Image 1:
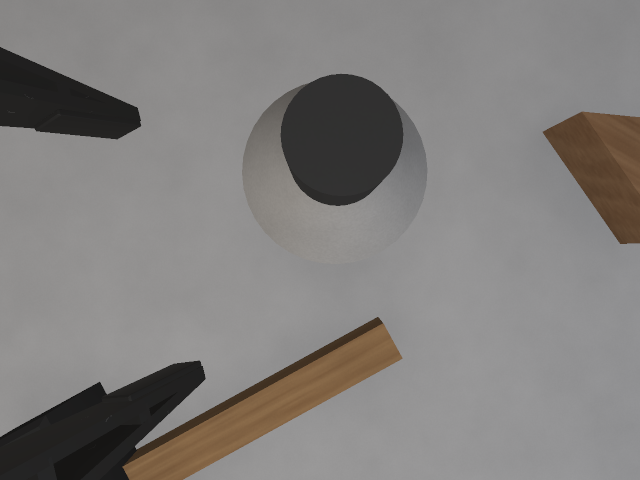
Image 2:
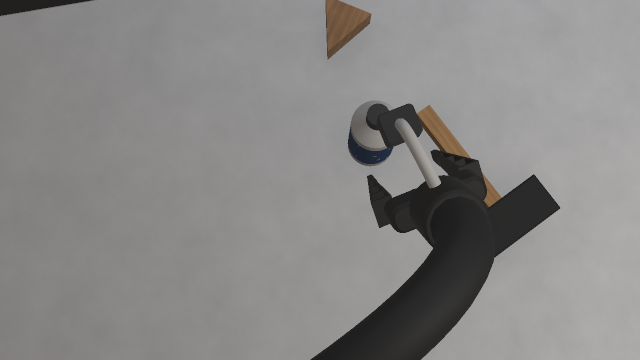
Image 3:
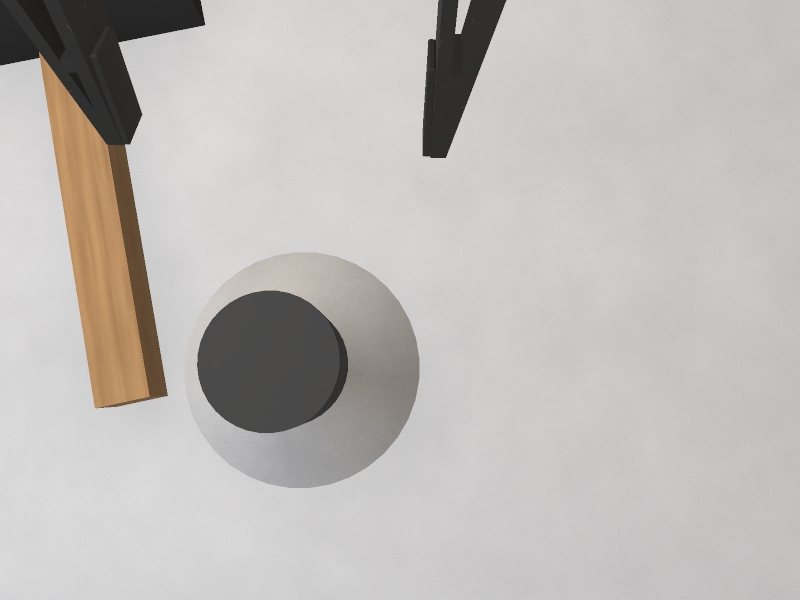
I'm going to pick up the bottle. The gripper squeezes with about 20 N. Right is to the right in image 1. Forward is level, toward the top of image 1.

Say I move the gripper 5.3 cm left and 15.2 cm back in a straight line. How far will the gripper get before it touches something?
All the way
